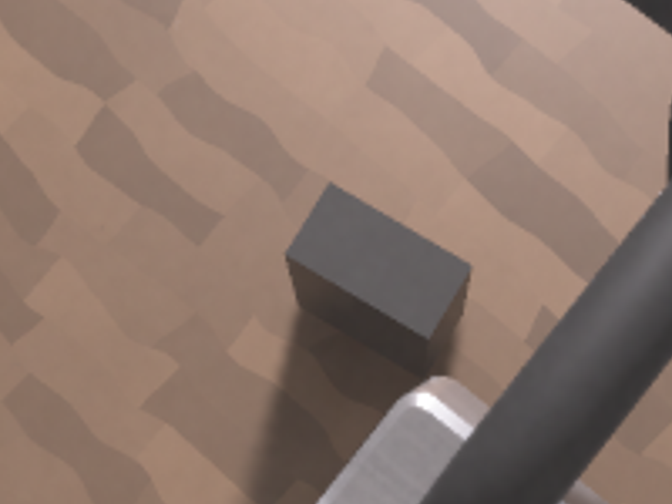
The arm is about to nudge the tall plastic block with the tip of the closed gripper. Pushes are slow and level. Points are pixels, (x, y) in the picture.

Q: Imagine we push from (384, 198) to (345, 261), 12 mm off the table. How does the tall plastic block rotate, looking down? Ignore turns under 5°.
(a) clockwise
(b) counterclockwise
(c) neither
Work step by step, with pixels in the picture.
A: In the picture, it goes mostly down.
The center of mass is at (379, 286). Projected to the push's height, it's at (379, 303).
The push's line passes left of the center of mass.
Pushing down, left of the center of mass, turns it counterclockwise.
Answer: b
